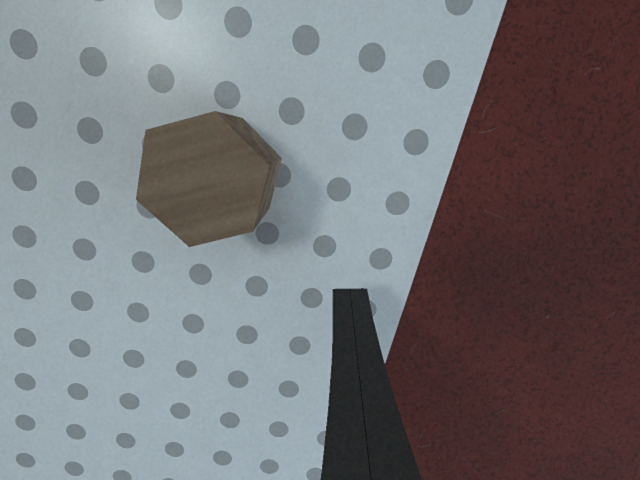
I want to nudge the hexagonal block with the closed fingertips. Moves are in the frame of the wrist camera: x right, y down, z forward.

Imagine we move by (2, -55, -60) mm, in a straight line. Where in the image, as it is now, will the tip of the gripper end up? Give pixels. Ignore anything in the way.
(381, 82)

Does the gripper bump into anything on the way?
No.

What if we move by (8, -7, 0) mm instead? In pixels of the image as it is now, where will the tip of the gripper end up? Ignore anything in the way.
(371, 280)
